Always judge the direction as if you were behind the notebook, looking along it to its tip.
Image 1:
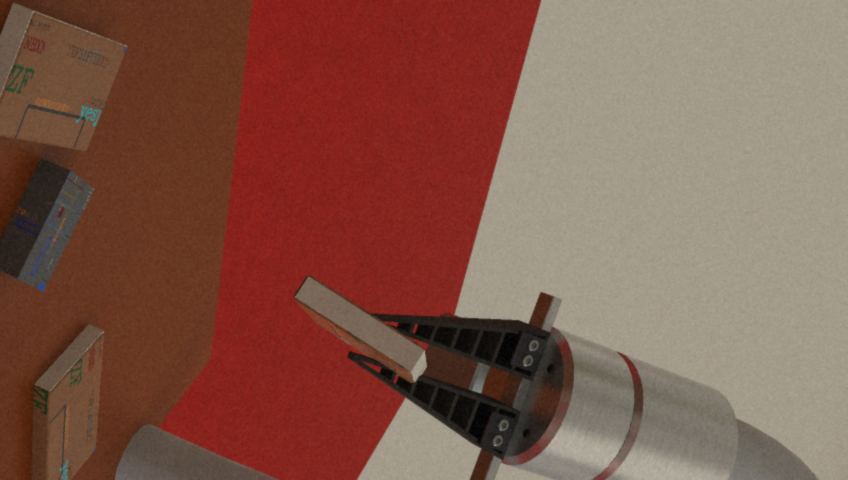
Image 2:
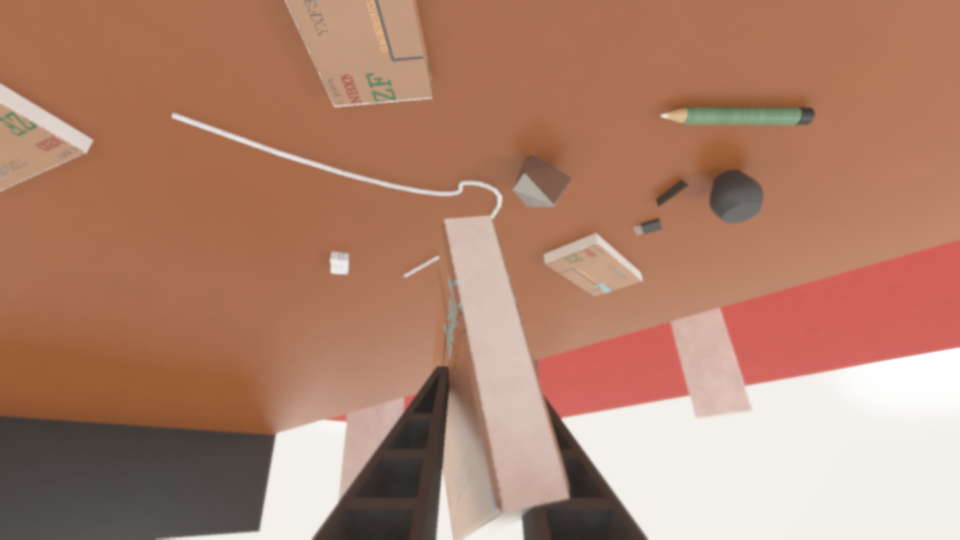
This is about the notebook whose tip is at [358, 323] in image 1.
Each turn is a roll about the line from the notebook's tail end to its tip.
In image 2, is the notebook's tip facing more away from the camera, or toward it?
Away
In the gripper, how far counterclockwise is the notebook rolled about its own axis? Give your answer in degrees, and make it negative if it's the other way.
11
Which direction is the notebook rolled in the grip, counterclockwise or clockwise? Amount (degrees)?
Counterclockwise, 11°
